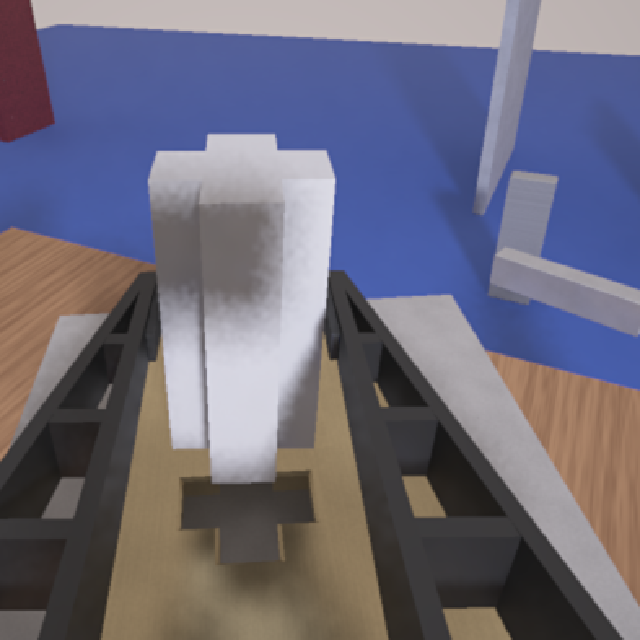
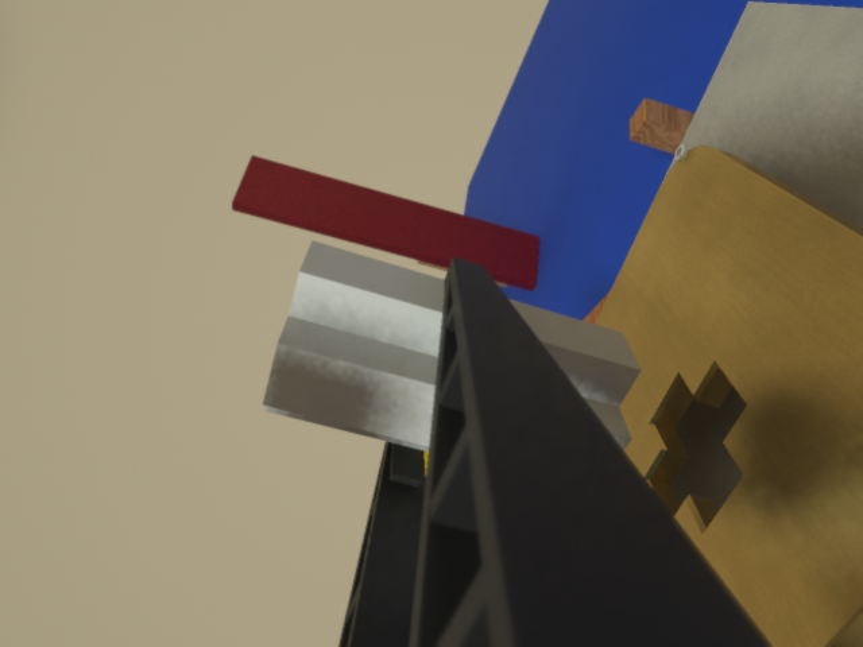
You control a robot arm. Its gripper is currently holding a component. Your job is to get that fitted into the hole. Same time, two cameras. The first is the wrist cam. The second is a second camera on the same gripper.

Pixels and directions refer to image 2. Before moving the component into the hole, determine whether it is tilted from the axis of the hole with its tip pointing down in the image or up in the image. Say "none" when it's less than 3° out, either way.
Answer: none
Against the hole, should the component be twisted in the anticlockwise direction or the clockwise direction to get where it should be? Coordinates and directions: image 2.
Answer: anticlockwise
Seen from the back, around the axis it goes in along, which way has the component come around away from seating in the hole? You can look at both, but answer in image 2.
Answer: Clockwise
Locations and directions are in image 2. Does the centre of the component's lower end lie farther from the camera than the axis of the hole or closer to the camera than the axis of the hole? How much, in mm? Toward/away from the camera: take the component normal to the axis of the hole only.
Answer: 4.3 mm farther
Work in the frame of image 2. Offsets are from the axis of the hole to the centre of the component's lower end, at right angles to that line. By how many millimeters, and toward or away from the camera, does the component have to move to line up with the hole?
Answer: 4.3 mm toward the camera.
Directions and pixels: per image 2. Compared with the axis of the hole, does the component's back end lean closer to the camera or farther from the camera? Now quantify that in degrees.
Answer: 2° closer
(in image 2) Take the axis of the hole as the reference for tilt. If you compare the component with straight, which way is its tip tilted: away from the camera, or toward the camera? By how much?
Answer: Away from the camera, 2 degrees
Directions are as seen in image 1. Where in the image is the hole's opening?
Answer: [246, 498]
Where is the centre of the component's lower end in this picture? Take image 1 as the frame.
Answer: [243, 426]
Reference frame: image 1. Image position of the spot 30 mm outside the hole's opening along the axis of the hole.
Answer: [242, 422]
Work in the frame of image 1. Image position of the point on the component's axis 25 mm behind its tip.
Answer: [242, 355]
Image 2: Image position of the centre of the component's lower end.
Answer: [595, 411]
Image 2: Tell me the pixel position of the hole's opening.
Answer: [689, 446]
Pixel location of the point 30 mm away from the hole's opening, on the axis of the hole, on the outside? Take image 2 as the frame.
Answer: [574, 418]
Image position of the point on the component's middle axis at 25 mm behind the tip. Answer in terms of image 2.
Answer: [501, 385]
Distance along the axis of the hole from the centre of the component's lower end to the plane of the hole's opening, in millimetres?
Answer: 23.4 mm
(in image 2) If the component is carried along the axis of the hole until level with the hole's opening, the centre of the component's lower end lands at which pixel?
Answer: [682, 432]
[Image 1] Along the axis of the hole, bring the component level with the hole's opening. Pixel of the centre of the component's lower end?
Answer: [246, 484]
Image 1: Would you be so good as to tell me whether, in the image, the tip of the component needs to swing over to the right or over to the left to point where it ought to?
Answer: It needs to swing 2° over to the right.
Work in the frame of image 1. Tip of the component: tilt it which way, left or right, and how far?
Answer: 2° to the right
